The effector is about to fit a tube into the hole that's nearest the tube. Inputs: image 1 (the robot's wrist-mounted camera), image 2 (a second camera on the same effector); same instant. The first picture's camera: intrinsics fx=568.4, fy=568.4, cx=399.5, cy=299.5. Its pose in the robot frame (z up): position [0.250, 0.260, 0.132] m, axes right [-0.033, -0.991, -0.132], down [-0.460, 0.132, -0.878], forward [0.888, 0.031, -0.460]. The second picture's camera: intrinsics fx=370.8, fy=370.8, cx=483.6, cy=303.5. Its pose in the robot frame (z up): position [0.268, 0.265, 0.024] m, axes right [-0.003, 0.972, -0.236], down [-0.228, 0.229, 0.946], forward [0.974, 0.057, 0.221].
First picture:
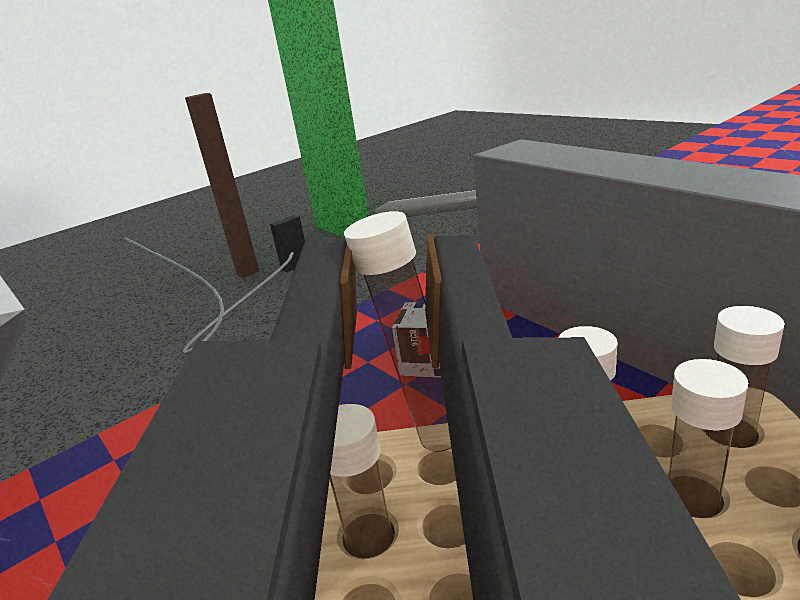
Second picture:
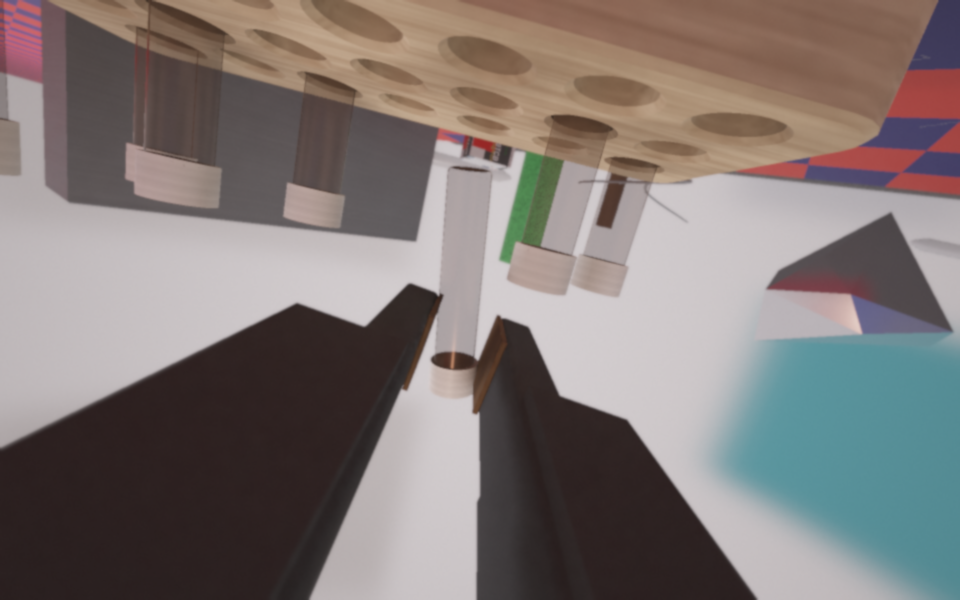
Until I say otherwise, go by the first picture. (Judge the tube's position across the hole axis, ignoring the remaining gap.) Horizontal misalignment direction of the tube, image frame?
right
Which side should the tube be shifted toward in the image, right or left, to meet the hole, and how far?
Left, 1.6 mm
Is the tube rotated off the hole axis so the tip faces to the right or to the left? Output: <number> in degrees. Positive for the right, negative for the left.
8
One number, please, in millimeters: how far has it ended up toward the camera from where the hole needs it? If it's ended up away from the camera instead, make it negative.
+2.6 mm
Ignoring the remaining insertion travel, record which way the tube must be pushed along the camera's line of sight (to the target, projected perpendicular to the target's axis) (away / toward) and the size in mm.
Away, 2.6 mm
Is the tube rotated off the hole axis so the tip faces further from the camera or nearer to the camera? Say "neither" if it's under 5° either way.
neither
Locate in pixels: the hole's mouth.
[440, 464]
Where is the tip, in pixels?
[442, 437]
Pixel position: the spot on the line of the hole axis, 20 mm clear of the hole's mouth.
[434, 416]
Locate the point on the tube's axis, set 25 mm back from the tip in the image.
[421, 373]
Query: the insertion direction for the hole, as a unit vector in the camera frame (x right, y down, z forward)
[0.13, 0.88, 0.46]
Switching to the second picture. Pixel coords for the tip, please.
[470, 169]
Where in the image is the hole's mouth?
[485, 126]
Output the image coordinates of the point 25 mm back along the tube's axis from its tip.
[463, 251]
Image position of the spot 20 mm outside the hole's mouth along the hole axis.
[470, 193]
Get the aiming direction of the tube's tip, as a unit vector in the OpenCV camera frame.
[0.10, -0.97, -0.24]
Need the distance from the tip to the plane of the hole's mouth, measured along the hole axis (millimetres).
13.4 mm
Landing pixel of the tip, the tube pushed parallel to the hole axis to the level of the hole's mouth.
[480, 123]
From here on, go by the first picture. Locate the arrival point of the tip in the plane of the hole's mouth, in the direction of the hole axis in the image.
[446, 469]
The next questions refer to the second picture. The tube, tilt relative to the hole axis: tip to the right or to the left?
left
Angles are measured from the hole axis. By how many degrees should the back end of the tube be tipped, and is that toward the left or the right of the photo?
8°, toward the left.
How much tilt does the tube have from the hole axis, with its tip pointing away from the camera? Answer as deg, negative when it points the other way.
0
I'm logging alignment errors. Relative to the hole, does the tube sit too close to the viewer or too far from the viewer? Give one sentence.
It sits too close to the viewer.
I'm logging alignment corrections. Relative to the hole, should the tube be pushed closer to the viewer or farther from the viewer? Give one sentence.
It should be pushed farther from the viewer.
